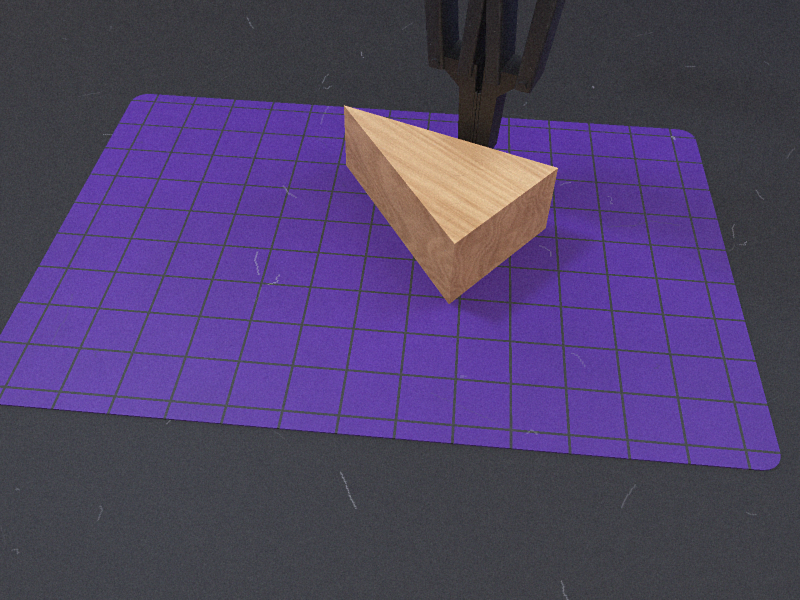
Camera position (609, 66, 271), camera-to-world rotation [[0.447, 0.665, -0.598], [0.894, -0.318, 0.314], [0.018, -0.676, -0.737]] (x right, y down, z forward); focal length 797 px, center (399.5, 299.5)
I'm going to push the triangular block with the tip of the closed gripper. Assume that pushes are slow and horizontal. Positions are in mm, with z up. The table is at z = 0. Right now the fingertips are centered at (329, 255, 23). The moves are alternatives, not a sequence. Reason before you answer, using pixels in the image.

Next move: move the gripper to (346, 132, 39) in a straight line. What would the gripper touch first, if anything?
Path of the gripper's tip: (477, 147) to (257, 211)
Height above the table: 23 mm to 39 mm
After 10 mm, a finger hits the triangular block at (455, 161).
Answer: The triangular block

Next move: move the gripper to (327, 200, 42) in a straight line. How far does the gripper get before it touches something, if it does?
Path of the gripper's tip: (477, 147) to (378, 143)
Height above the table: 23 mm to 42 mm
After 13 mm, a finger hits the triangular block at (450, 155).
Answer: About 13 mm
